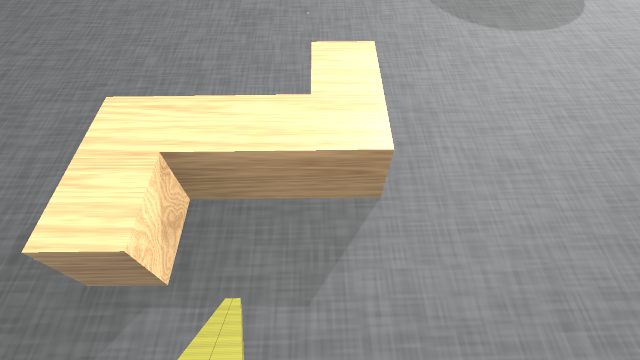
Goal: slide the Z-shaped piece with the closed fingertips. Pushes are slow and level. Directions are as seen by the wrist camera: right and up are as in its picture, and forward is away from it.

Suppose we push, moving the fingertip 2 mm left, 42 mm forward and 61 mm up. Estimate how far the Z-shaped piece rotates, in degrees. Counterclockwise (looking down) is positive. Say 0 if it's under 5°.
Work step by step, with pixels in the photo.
The push goes from [234, 303] to [254, 142].
In the photo, it goes mostly up.
The center of mass is at [248, 148]. Projected to the push's height, it's at [253, 165].
The push's line passes through the center of mass.
Pushing up, through the center of mass, slides it with almost no turn.
Answer: 0
